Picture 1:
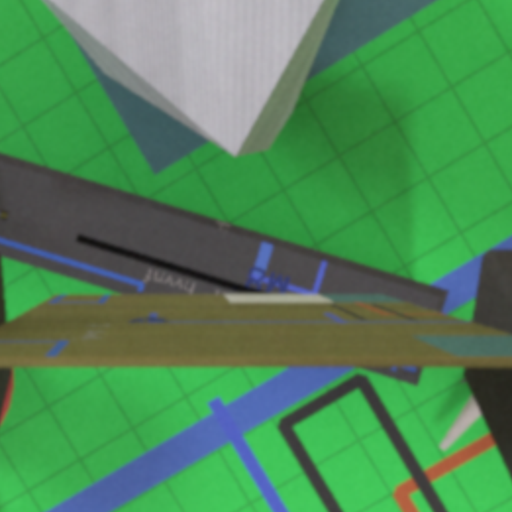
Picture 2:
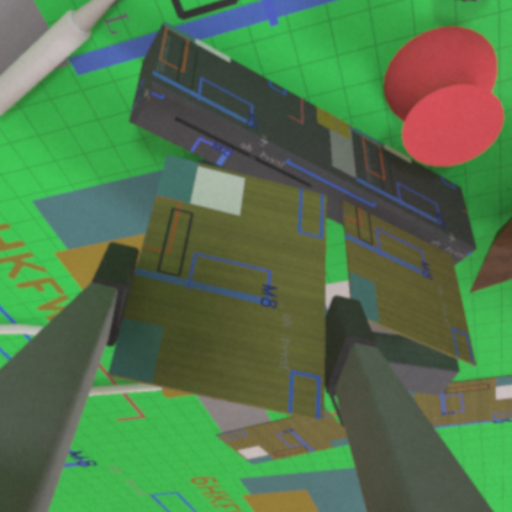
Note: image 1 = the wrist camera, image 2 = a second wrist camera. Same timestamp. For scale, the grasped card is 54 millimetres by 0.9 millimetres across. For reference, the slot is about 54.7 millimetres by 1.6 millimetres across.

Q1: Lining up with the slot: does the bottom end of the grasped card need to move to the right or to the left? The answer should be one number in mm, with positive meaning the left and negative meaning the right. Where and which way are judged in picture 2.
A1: 0.6

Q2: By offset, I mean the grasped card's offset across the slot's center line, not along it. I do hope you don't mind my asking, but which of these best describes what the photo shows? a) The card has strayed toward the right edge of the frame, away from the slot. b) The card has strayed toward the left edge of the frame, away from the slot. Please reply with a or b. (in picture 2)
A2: a

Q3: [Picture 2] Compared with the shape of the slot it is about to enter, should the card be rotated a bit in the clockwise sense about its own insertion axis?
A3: Yes

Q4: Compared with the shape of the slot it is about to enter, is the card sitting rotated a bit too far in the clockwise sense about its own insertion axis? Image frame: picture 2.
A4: No

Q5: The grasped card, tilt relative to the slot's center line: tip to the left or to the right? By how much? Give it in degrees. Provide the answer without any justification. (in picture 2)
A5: right, 3.3 degrees

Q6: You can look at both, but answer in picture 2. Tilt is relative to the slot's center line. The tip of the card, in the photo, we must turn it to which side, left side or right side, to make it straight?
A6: left

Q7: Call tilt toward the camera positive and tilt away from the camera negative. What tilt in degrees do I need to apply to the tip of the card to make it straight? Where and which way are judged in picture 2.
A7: +2.1°

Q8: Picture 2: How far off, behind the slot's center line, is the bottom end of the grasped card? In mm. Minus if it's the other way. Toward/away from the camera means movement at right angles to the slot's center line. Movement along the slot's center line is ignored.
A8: -1.9

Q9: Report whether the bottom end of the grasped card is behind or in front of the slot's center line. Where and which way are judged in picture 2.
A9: in front
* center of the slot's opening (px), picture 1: [220, 282]
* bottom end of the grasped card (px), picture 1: [218, 296]
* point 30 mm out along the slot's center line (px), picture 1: [217, 287]
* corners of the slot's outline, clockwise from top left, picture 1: [81, 234], [364, 322], [361, 330], [79, 243]
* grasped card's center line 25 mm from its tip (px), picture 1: [226, 307]
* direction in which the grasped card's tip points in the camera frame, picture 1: [0.00, -0.09, 1.00]
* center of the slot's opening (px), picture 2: [246, 154]
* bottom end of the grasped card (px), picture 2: [247, 176]
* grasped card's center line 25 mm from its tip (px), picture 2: [240, 228]
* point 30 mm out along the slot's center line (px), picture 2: [243, 215]
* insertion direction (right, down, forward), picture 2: [0.04, -0.79, 0.61]
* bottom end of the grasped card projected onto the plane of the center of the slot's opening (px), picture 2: [248, 149]
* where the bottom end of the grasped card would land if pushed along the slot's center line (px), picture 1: [219, 293]

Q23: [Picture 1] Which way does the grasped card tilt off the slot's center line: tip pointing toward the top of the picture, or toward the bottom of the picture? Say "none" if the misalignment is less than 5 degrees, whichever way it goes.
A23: none

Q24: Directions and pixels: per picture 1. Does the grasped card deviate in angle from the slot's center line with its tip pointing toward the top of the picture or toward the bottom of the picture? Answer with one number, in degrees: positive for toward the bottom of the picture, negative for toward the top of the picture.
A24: -1.3
